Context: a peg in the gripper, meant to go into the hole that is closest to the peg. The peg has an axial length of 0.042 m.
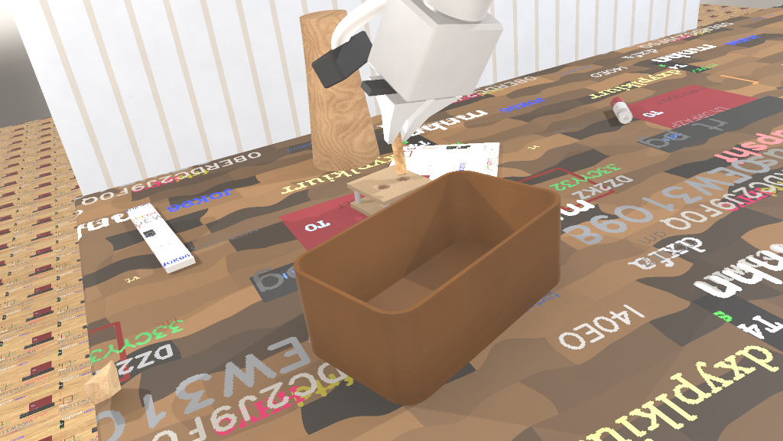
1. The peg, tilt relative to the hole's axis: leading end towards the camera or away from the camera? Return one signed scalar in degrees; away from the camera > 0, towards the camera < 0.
-20.9
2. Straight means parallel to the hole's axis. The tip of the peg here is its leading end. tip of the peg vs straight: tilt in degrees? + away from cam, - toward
-20.9°
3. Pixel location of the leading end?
(402, 174)
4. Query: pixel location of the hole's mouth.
(403, 178)
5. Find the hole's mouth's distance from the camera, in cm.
53.0 cm
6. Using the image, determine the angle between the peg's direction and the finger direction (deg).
45.3
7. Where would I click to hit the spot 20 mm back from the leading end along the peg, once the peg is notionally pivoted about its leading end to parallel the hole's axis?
(399, 153)
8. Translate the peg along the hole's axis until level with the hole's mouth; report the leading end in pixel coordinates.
(402, 179)
